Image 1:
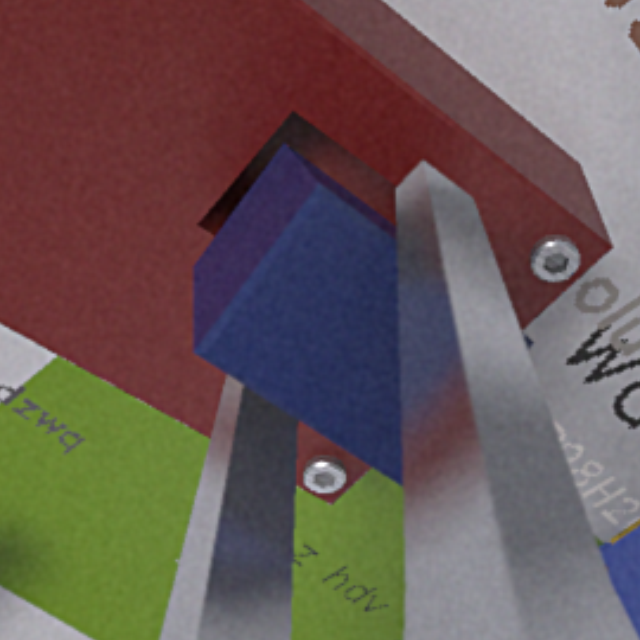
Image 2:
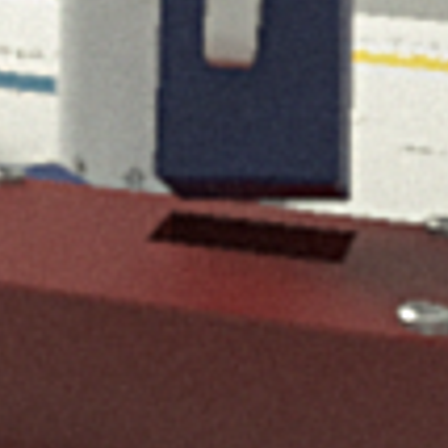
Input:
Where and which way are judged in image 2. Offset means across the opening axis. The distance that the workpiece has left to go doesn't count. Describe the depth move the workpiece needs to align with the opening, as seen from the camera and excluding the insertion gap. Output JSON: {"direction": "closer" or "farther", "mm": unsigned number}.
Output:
{"direction": "farther", "mm": 1.3}
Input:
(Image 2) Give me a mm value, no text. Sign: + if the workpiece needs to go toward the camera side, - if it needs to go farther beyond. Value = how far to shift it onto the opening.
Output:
-1.3
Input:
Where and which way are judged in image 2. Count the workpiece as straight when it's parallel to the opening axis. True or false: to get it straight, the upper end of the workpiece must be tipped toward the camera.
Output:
True
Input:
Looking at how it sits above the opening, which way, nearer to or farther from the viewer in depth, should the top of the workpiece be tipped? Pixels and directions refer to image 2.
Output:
Toward the viewer
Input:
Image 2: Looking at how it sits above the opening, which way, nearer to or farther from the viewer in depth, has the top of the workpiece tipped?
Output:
Away from the viewer
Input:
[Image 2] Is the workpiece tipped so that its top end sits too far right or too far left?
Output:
left
